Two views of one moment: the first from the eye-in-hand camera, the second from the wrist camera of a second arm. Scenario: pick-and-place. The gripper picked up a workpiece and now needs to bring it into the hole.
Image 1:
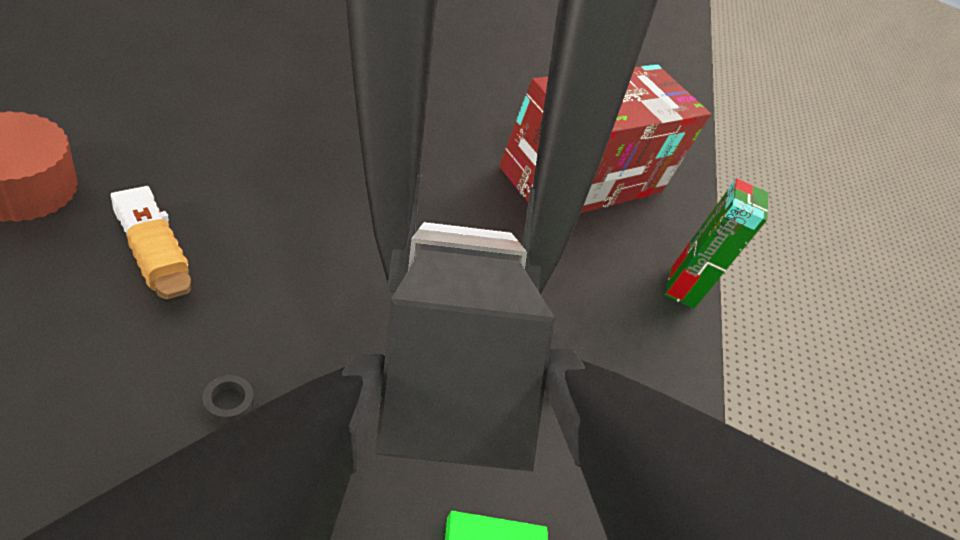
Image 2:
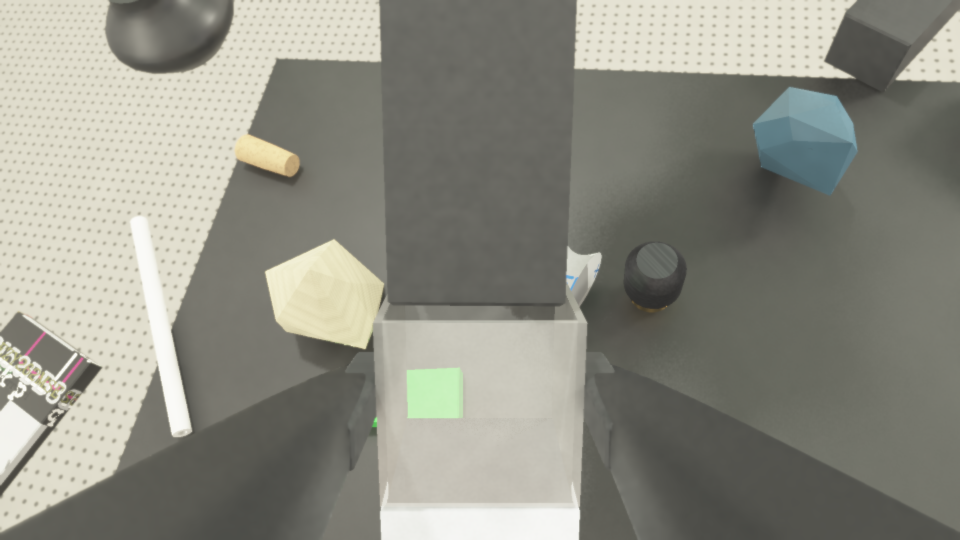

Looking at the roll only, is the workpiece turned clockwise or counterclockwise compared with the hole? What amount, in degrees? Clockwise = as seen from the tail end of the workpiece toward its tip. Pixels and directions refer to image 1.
0°

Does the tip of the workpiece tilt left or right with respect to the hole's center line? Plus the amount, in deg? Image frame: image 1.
0°

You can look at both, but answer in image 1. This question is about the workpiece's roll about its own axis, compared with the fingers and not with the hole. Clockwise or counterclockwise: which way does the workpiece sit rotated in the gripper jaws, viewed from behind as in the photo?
Clockwise

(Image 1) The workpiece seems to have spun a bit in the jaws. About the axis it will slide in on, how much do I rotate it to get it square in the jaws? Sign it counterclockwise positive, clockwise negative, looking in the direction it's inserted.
8°
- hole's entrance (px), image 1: [462, 301]
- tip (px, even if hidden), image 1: [464, 303]
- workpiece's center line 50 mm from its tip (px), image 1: [464, 342]
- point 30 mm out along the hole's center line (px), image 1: [462, 322]
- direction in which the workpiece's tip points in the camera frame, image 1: [-0.02, -0.14, 0.99]
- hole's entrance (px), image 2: [480, 293]
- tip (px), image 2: [476, 284]
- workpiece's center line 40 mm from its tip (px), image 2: [478, 75]
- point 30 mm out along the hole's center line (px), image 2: [480, 141]
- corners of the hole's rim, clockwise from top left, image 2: [404, 272], [555, 272], [577, 320], [382, 320]
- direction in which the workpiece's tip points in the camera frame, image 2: [-0.01, 0.97, 0.24]
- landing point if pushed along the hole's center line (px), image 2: [476, 293]
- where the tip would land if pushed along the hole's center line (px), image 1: [464, 302]

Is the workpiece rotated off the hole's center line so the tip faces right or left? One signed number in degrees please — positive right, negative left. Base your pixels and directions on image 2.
0
